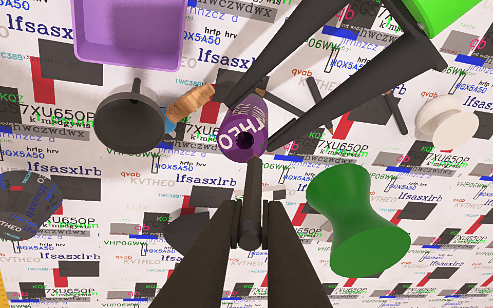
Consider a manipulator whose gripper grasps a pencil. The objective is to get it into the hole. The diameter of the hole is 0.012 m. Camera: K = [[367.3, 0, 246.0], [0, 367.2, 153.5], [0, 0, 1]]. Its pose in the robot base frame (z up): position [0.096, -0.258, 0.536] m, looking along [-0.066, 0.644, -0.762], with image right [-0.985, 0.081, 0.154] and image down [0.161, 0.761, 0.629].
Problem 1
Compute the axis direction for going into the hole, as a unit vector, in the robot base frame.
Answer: [-0.17, 0.36, -0.92]
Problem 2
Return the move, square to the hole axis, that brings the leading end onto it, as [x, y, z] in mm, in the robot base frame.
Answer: [6.5, -5.8, -3.5]
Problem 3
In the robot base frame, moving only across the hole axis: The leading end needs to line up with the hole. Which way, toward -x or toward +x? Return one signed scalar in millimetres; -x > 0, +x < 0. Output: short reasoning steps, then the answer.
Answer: Move to the right ≈ -8.2 mm, along [-0.95, 0.19, 0.25]
Move further from the camera ≈ -4.7 mm, along [0.26, 0.91, 0.31]
x: -8.2 × -0.95 + -4.7 × 0.26 = 6.6 mm
So: -6.6
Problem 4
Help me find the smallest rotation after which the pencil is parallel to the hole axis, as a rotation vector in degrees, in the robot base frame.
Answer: [0, 0, 0]
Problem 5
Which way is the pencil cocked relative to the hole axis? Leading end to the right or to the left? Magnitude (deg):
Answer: 0°
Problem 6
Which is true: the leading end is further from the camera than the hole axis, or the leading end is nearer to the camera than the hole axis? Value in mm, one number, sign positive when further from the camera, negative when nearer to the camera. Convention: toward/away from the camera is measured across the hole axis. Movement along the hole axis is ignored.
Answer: 4.7
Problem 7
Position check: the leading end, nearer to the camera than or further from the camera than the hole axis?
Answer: Further
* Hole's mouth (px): (244, 140)
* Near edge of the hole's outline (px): (245, 131)
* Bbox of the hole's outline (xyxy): [235, 131, 254, 149]
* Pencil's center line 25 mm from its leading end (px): (254, 169)
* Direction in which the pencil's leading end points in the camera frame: [0.05, -0.34, 0.94]
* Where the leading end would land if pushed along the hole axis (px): (256, 149)
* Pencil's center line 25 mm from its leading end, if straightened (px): (254, 169)
